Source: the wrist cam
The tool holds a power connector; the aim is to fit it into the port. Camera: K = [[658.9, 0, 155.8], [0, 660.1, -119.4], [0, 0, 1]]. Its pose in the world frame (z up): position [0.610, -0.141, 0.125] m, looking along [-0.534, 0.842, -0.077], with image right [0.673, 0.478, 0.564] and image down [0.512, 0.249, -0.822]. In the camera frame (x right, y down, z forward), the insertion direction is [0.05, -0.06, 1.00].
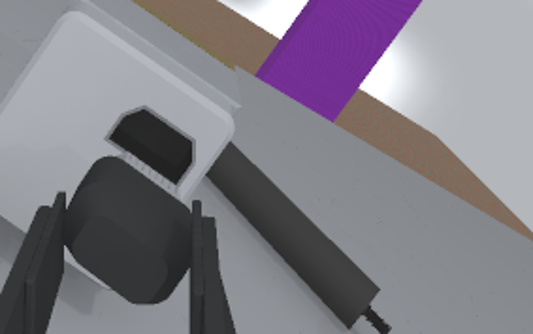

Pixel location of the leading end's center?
[140, 189]
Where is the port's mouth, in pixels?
[155, 143]
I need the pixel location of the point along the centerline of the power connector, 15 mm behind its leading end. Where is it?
[130, 222]
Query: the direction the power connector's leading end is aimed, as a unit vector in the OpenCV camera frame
[0.12, -0.01, 0.99]
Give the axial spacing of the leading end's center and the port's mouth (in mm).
18.5
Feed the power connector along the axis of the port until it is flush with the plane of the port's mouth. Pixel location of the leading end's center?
[145, 153]
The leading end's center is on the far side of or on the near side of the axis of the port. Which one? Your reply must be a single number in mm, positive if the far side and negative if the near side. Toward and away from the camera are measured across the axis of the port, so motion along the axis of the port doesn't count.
+3.3
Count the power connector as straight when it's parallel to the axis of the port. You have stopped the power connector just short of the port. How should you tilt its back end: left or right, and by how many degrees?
Right, 4°
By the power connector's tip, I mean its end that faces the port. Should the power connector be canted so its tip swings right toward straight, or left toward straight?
Left
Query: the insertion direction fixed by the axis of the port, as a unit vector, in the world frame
[-0.53, 0.85, 0.00]
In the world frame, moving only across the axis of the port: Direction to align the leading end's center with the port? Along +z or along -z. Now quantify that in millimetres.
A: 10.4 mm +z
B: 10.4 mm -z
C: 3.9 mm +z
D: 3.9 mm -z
C
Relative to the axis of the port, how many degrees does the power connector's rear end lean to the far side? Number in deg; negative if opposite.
-2
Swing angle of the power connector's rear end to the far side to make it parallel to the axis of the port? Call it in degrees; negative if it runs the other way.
+2
